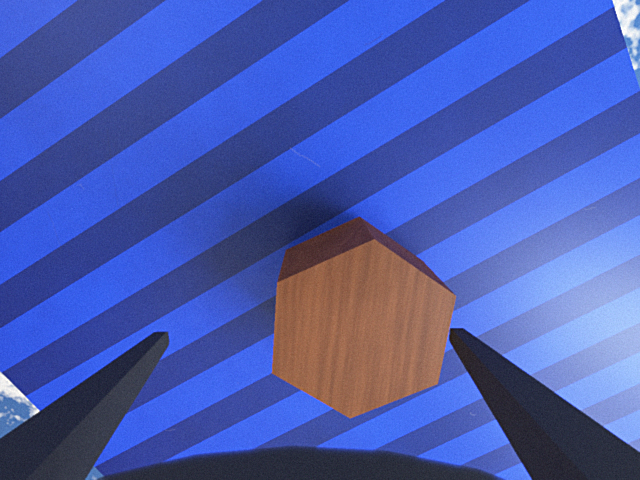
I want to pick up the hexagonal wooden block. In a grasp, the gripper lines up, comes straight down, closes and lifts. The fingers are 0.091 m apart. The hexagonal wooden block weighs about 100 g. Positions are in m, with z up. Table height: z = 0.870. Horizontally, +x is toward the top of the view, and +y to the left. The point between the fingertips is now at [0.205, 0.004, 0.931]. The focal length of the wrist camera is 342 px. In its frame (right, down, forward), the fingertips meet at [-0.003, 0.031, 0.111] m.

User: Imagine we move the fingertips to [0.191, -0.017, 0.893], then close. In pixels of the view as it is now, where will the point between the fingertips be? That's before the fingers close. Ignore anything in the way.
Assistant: [359, 318]

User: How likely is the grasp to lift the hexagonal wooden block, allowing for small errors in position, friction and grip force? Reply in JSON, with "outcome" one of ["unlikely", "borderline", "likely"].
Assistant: {"outcome": "likely"}

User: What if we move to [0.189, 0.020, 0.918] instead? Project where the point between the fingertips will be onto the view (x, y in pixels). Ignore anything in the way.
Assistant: [269, 355]

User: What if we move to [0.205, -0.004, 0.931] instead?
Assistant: [336, 335]

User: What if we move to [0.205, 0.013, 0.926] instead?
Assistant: [286, 328]

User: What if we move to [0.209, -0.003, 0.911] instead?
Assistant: [330, 298]

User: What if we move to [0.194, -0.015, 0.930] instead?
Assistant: [368, 363]

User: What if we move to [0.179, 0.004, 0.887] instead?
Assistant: [311, 334]

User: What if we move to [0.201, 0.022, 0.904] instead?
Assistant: [266, 309]
